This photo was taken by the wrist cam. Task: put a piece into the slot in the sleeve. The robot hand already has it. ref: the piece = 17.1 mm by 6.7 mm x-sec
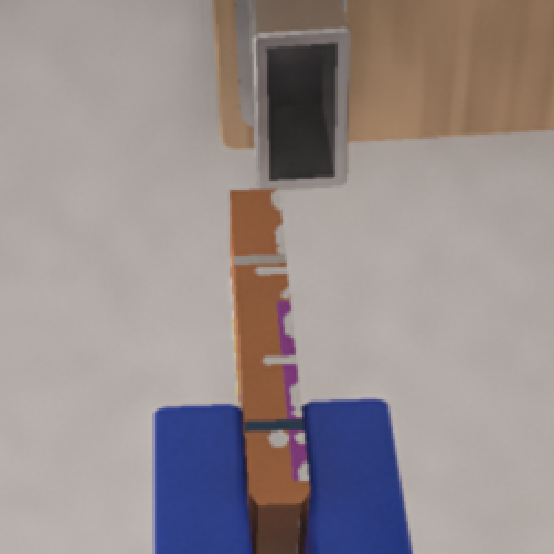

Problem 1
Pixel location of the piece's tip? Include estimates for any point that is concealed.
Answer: (253, 234)
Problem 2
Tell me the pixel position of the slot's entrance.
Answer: (302, 115)
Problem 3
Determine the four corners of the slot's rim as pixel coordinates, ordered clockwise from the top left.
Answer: (266, 47), (337, 42), (335, 176), (269, 180)
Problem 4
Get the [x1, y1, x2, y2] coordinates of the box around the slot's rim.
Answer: [266, 42, 337, 180]
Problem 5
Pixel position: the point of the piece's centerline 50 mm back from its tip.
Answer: (275, 519)
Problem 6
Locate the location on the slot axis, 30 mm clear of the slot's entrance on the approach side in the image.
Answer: (317, 219)
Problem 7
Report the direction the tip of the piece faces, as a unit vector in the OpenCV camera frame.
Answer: [-0.03, -0.82, 0.57]
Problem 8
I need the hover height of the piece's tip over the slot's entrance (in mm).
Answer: 18.6 mm
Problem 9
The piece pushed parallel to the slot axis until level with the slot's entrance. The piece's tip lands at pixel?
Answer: (248, 170)
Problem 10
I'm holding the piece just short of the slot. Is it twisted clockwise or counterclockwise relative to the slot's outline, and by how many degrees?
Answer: Clockwise, 2.2 degrees.
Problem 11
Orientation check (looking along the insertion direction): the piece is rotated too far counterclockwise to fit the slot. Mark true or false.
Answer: False
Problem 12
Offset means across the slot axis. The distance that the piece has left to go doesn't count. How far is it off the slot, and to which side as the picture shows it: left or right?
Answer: 8.8 mm to the left
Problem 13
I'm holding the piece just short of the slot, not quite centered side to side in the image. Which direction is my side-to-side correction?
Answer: Rightward.
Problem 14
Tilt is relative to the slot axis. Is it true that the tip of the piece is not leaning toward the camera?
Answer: No
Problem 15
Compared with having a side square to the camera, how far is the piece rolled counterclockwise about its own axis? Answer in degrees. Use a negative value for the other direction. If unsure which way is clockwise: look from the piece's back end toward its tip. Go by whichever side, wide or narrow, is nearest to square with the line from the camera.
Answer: -4.3
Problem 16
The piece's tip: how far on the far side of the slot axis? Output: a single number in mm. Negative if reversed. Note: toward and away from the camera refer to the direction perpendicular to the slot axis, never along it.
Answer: 7.7
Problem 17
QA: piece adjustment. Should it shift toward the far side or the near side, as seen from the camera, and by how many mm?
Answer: Near side, 7.7 mm
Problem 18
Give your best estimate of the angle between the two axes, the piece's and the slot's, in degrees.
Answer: 9.8°
